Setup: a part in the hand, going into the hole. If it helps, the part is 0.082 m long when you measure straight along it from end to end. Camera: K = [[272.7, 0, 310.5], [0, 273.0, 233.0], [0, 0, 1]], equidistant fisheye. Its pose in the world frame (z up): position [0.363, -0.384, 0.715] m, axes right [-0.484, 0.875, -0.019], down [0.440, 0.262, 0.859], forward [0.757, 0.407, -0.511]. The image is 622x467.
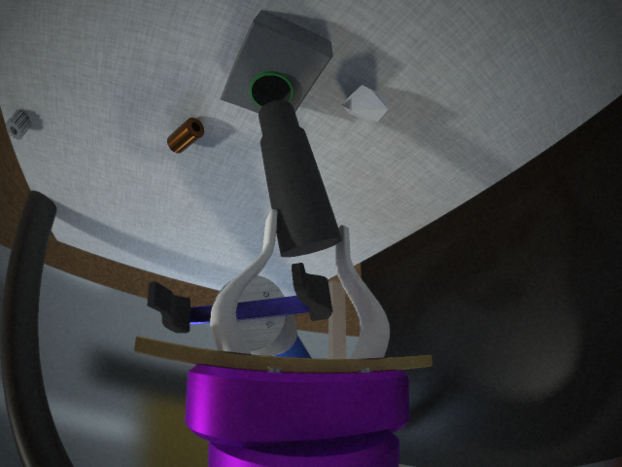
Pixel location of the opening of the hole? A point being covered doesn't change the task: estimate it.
x=271, y=92
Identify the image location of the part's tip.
x=276, y=111
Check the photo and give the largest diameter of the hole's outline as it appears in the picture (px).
40
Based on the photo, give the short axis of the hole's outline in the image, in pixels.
33
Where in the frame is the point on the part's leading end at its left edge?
x=259, y=112
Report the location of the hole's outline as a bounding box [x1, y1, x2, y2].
[251, 75, 290, 108]
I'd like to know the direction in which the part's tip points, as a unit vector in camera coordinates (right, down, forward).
[-0.25, -0.94, 0.21]
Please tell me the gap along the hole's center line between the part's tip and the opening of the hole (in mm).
8
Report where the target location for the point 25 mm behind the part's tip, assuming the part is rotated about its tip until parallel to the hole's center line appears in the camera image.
x=270, y=138
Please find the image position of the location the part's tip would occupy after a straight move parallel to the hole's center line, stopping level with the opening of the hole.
x=277, y=104
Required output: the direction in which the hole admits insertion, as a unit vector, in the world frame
[0.00, 0.00, -1.00]
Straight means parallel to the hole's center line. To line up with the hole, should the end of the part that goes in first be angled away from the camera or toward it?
away
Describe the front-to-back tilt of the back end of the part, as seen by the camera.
Leaning away from the camera
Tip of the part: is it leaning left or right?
Left.
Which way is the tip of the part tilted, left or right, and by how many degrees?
Left, 20 degrees
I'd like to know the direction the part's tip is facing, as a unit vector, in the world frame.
[-0.13, -0.38, -0.92]
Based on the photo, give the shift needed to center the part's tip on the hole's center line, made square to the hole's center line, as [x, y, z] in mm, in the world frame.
[-6.0, -6.9, 0.0]
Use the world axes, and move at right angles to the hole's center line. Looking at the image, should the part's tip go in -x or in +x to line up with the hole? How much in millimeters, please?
6 mm -x
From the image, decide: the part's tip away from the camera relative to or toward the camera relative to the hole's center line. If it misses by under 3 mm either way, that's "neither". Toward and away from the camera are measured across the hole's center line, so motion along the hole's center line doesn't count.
Away
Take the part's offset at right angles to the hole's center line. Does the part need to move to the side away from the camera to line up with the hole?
No
